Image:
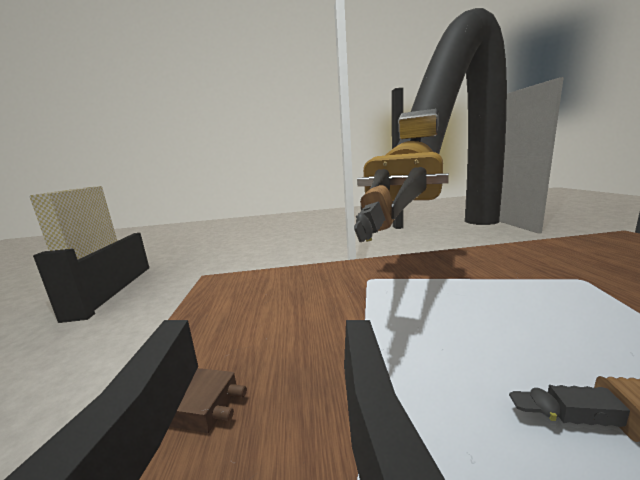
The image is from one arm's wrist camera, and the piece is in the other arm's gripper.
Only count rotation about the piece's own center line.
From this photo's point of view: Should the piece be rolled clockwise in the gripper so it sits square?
yes
